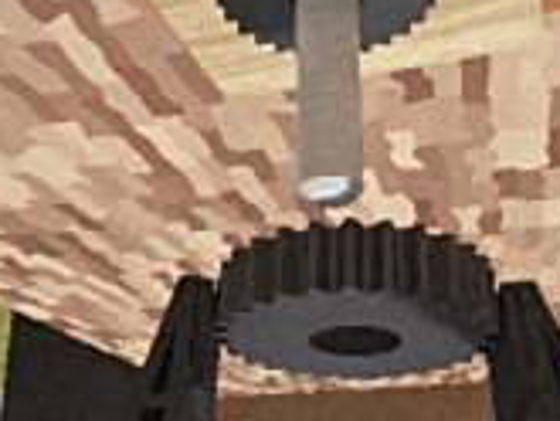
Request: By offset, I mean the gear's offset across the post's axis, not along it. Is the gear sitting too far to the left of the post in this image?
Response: No
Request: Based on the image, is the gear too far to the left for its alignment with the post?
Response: No
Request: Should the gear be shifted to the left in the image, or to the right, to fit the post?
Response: It should be shifted to the left.
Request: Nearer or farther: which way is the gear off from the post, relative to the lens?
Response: Nearer
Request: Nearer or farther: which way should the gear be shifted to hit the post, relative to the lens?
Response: Farther
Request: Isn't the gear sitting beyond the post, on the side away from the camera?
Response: No
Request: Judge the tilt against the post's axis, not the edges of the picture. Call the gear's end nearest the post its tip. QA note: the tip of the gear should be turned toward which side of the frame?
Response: Left
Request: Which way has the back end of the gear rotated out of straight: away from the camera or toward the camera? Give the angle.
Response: Toward the camera, 5°
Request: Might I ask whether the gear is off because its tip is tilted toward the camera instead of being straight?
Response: No
